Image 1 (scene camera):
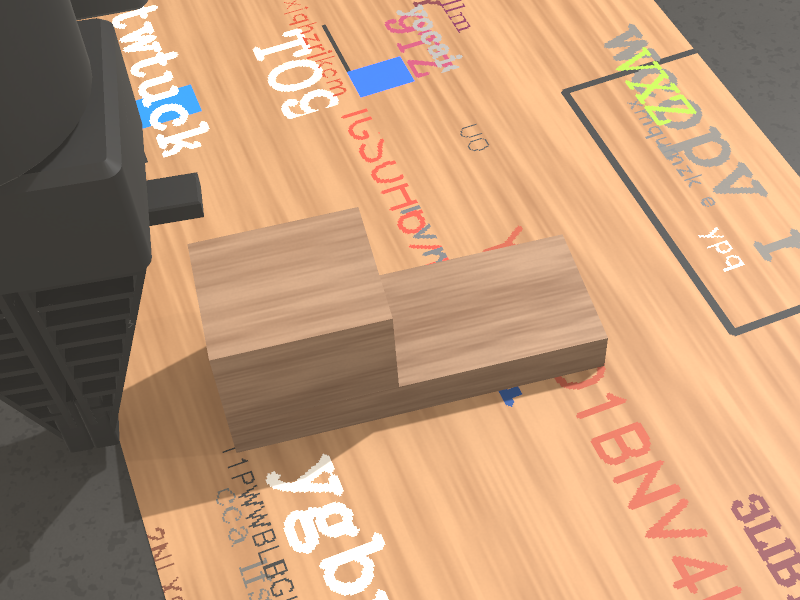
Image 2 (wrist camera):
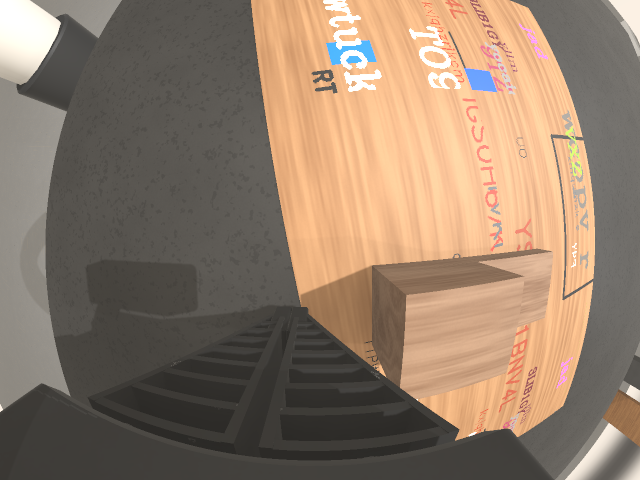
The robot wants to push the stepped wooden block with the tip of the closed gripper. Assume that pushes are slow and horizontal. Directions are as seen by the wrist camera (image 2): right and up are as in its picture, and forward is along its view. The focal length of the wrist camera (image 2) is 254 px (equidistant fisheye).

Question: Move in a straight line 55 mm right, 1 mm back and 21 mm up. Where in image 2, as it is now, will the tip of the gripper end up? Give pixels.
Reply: [407, 281]

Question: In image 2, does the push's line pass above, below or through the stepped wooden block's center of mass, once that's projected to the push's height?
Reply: Above it

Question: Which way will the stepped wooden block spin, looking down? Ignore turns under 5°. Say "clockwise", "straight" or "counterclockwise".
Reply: clockwise

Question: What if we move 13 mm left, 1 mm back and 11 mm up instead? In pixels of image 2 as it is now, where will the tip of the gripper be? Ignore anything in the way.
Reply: [264, 304]

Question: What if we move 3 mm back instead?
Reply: [291, 327]

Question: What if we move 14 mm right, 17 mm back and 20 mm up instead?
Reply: [323, 292]

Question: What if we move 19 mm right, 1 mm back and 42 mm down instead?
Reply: [330, 398]

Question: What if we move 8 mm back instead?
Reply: [290, 331]

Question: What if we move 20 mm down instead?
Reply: [293, 362]

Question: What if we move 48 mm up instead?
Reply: [291, 224]
